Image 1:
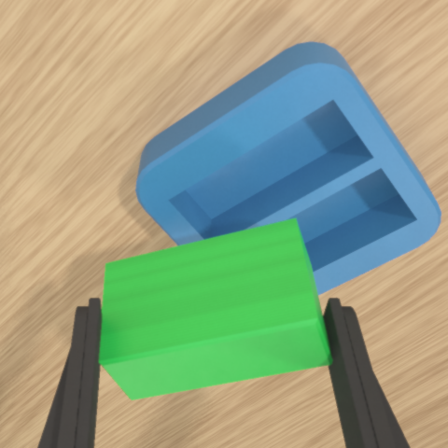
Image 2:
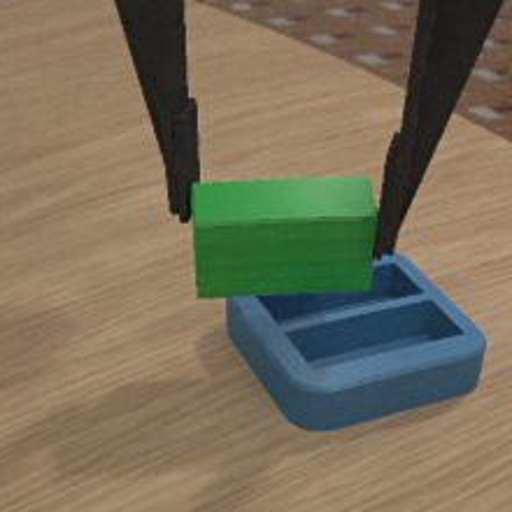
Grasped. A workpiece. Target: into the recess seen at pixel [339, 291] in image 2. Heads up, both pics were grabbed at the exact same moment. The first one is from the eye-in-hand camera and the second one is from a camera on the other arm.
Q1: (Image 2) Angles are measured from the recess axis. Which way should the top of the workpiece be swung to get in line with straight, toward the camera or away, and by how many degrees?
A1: Away from the camera, 12°
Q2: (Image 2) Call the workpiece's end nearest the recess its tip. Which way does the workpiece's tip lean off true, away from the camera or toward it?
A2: Away
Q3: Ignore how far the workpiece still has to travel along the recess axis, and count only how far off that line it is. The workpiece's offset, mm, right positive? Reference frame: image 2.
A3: -16.0 mm
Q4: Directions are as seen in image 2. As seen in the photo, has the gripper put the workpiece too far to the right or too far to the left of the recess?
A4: It has put it too far to the left.
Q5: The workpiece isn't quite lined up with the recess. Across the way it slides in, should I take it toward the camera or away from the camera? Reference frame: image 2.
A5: away
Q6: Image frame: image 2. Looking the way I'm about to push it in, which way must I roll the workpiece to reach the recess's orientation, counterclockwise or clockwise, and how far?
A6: Counterclockwise, 18°.
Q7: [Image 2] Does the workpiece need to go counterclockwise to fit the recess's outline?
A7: Yes
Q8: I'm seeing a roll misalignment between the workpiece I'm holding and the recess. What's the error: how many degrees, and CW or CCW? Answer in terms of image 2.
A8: 18° CW
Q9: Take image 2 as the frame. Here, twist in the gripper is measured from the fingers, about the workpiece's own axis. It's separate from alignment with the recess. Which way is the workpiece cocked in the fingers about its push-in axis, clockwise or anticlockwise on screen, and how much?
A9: anticlockwise, 20°
